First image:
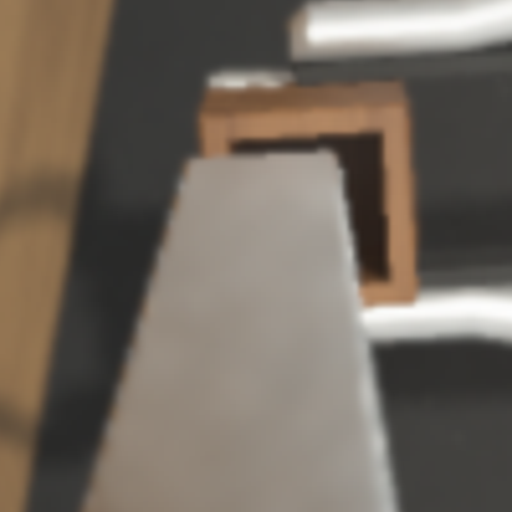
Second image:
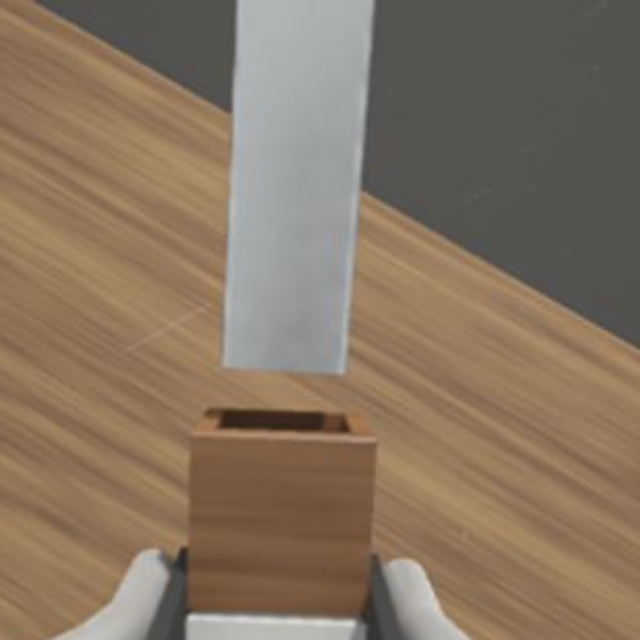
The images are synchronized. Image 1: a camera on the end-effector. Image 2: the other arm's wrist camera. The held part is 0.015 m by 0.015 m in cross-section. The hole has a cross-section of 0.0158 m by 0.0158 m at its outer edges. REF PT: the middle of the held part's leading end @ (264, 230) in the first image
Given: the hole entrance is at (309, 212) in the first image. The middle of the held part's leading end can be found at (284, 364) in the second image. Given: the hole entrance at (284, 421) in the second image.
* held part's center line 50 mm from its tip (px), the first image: (259, 341)
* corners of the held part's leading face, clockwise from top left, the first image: (184, 158), (337, 151), (343, 301), (193, 308)
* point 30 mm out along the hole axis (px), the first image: (310, 276)
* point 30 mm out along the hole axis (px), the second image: (293, 162)
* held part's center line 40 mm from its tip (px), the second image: (305, 16)
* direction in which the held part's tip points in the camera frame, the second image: [-0.06, 0.97, 0.24]
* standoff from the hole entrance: 6.5 mm
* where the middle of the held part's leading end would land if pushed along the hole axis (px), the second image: (282, 415)
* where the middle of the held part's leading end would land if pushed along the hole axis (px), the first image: (265, 217)
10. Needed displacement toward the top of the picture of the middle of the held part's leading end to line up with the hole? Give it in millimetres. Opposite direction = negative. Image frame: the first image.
0.6
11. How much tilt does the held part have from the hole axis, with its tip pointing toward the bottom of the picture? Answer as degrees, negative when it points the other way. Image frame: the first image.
1.5
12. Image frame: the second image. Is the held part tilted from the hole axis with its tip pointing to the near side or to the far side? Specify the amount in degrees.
far side, 0.6°
